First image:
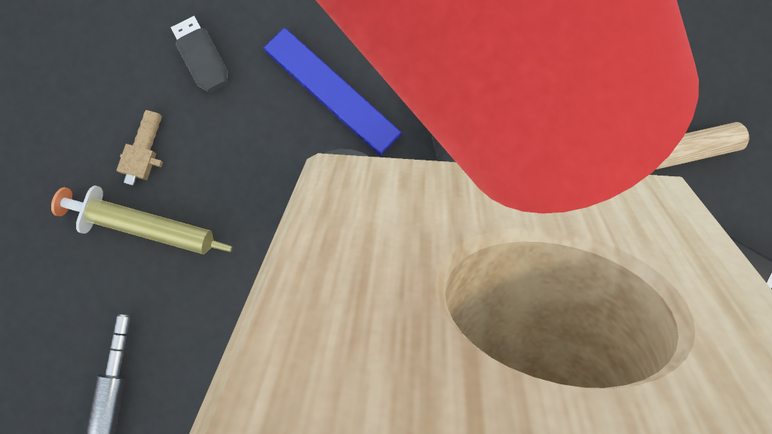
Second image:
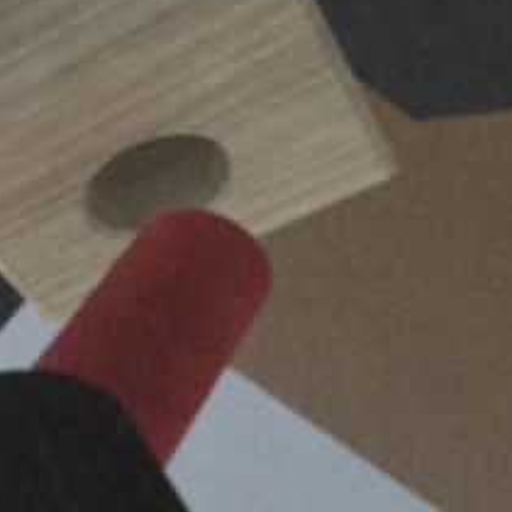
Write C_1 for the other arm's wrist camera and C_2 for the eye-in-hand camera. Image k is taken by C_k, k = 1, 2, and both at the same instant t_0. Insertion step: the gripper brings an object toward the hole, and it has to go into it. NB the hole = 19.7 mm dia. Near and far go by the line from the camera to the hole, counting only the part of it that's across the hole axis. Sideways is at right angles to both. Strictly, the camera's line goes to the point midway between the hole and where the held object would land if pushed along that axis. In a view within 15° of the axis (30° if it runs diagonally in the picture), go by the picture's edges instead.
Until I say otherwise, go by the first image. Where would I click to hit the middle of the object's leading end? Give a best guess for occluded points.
x=575, y=123
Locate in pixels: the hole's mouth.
x=559, y=294
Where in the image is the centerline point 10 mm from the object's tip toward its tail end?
x=524, y=32
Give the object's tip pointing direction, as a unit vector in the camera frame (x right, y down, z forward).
[0.55, 0.47, 0.69]
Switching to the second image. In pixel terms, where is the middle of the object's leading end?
x=202, y=263
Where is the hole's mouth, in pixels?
x=159, y=189
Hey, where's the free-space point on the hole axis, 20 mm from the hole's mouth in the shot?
x=211, y=299
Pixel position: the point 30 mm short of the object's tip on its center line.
x=119, y=382
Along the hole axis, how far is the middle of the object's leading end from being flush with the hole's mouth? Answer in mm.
15.3 mm
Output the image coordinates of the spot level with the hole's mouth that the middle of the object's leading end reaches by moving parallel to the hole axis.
x=163, y=180
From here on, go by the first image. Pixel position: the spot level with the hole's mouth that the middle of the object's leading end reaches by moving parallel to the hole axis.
x=540, y=285
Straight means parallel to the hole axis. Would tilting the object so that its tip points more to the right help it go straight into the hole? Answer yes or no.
no
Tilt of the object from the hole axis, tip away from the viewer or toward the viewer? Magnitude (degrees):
away, 36 degrees
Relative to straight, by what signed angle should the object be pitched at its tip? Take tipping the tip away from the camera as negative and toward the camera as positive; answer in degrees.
+36°
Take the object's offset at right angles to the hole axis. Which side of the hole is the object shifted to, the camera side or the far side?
The far side, 0.6 mm.
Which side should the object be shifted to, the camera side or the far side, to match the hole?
The camera side, 0.6 mm.
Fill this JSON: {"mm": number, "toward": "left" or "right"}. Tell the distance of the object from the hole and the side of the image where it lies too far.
{"mm": 1.8, "toward": "left"}
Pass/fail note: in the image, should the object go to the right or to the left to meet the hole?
To the right
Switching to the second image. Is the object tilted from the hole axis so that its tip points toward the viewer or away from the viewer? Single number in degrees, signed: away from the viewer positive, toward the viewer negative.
34
